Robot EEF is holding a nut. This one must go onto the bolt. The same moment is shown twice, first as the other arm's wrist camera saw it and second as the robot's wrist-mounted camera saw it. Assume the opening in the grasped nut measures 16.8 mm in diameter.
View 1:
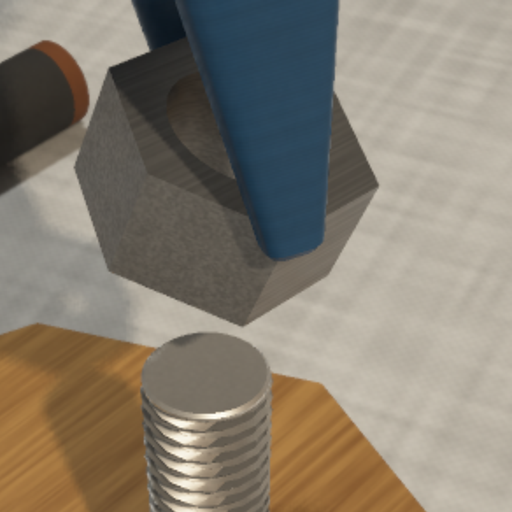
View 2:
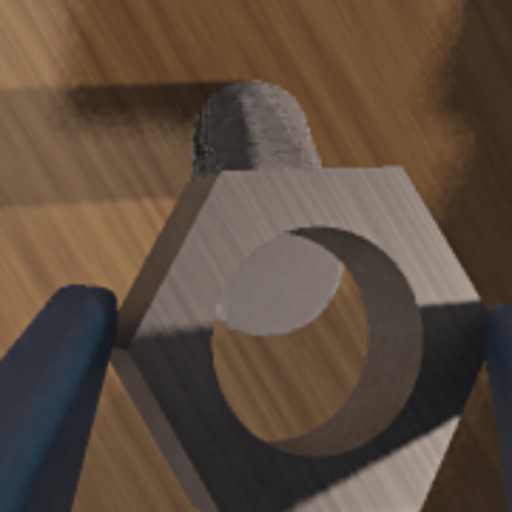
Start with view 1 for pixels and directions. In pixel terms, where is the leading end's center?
(201, 224)
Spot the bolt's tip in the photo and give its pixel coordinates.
(205, 371)
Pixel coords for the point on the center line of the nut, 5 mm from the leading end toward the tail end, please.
(217, 190)
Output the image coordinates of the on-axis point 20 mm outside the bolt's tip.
(201, 232)
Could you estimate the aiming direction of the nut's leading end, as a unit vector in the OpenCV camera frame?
[-0.33, 0.56, 0.76]
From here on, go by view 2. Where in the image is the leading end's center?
(274, 334)
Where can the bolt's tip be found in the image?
(266, 261)
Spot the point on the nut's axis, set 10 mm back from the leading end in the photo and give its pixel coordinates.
(306, 337)
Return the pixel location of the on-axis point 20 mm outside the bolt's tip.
(275, 331)
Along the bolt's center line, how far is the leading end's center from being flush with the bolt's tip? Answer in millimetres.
21 mm
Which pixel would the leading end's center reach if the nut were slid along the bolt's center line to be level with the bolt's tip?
(265, 260)
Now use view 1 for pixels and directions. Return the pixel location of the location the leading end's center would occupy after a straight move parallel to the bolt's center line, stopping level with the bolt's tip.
(205, 370)
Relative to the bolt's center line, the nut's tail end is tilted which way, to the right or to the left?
right
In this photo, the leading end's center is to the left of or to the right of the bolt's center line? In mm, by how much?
0 mm
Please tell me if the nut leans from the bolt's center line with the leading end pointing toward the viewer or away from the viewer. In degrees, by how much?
away, 7 deg
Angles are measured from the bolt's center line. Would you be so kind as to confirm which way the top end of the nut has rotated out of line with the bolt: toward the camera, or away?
Toward
